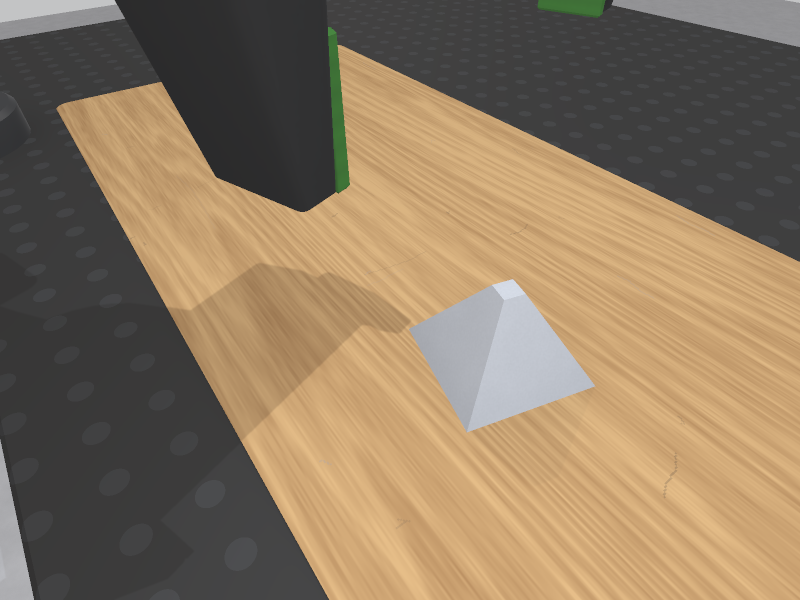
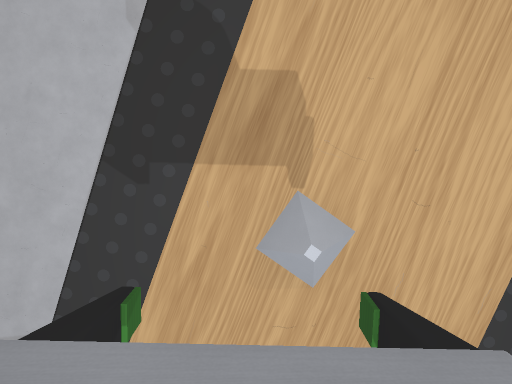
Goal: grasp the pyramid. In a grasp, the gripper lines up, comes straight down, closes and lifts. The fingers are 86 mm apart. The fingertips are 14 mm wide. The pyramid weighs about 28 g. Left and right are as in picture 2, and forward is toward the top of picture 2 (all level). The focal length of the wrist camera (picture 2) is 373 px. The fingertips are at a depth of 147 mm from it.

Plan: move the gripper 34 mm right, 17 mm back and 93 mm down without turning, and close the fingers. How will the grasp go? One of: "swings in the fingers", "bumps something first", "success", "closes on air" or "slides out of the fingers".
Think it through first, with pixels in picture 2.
Open fingertips: [238, 269] and [370, 272]
Their height above the table: 17 mm
Way in: clear.
The fingers overlap it by 11 mm from their tips.
They meet a corner or a slope.
That's too steep for friction to hold.
Answer: slides out of the fingers
